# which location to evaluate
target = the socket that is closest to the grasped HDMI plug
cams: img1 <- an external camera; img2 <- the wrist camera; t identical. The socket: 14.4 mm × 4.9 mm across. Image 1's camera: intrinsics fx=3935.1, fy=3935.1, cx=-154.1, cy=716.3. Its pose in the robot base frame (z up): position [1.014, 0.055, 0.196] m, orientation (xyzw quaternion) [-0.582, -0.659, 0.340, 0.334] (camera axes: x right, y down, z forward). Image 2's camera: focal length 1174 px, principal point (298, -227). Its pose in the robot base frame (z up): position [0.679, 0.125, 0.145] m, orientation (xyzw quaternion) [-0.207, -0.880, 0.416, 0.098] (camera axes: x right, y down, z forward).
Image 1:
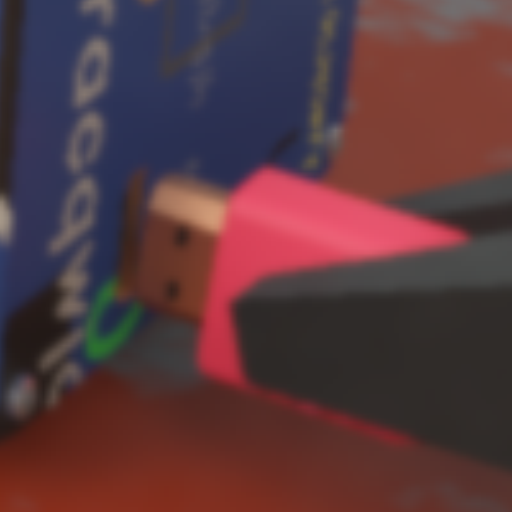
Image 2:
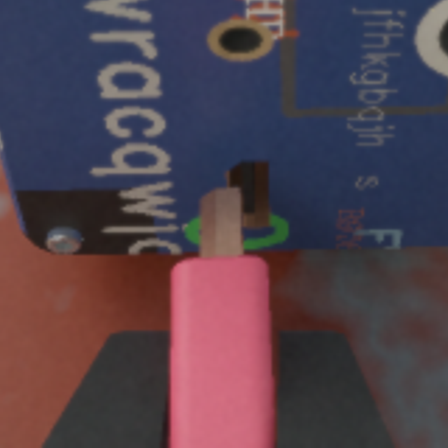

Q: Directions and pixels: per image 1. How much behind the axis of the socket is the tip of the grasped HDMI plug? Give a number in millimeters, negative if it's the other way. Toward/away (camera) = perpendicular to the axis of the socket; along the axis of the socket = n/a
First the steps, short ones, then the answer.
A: Image 1: tip at (148, 241), socket at (128, 238)
Image 2: tip at (222, 216), socket at (248, 195)
Let g be the gap along the axis, d the offset away from image 1's camera, and s the offset downward in image 1
s ≈ -0.2 mm
In image 1 it looks 2.0 mm out along the axis: 0.93 g + 0.38 d = 2.0
In image 2 it looks -3.0 mm across the axis (right is positive): 0.9 d - 0.45 s = -3.0
Solving: g = 3.6 mm, d = -3.4 mm
Answer: -3.4
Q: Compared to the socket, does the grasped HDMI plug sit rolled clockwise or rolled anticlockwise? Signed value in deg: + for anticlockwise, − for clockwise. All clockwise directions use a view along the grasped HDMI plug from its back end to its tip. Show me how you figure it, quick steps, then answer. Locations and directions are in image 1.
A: Across its tip, its midline runs from (138, 302) to (159, 179)
Matched to the socket, that would run from (138, 302) to (159, 179)
So it's rolled about 0°
Answer: 0
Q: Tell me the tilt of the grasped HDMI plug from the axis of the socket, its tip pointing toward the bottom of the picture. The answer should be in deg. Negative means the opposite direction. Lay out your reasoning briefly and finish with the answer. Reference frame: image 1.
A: Tip at (148, 241)
10 mm back along its center line: (238, 273)
If it were straight, that would be at (238, 268)
The difference has a component of 4.7 px toward the bottom of the picture
At about 10.15 px/mm, that's 4.7 / 10.15 = 0.5 mm
Its back end leans asin(0.5 / 10) = 3° that way, so its tip points toward the top of the picture
Answer: -3
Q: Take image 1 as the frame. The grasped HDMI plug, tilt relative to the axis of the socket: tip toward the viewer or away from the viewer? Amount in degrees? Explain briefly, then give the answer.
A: If it were straight, the grasped HDMI plug would be seen about 68° from end-on
It's seen about 72° from end-on
Its back end leans 72 - 68 = 4° away from the viewer, so its tip points toward the viewer
Answer: Toward, 4°
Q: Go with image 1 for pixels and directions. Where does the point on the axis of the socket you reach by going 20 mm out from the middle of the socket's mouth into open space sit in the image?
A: (307, 290)
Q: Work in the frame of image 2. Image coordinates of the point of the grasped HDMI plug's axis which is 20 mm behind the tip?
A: (224, 404)
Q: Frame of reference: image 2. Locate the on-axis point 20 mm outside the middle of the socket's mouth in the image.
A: (247, 370)
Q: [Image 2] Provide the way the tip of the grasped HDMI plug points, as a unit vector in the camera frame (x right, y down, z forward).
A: [-0.06, -0.69, 0.72]
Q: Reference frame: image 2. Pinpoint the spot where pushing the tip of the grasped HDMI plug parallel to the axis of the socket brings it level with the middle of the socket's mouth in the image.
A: (222, 187)
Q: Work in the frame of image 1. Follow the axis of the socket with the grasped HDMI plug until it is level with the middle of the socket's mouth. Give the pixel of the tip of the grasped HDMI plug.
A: (116, 232)
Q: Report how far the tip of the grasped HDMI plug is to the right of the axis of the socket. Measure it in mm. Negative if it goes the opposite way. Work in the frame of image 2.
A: -3.0
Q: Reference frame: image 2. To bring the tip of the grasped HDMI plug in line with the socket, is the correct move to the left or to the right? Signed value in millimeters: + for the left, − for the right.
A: -3.0
